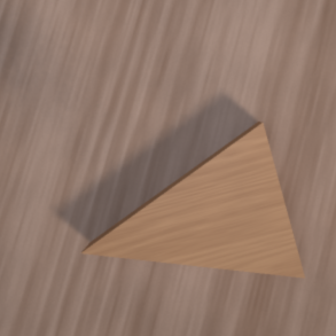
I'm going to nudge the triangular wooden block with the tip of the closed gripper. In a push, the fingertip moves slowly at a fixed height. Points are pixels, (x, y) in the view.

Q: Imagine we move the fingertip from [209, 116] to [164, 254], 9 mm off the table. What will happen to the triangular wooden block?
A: It slides, and turns counterclockwise by about 25° (seen from above).
